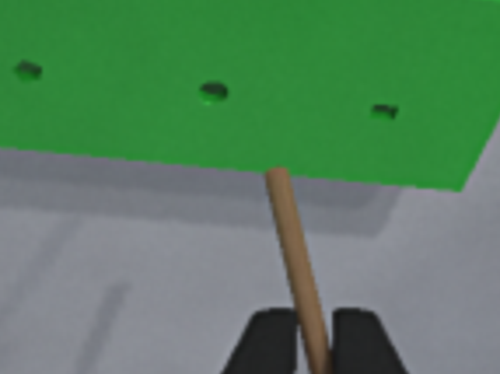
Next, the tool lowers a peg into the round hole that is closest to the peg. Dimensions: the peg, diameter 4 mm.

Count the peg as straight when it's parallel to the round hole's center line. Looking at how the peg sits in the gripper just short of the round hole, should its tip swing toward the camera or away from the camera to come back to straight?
Its tip should swing 11° away from the camera.
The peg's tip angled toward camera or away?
toward
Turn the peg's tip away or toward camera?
away
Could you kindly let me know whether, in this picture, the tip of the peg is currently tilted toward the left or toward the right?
The tip is tilted toward the left.
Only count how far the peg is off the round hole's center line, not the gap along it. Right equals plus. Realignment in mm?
-9.2 mm
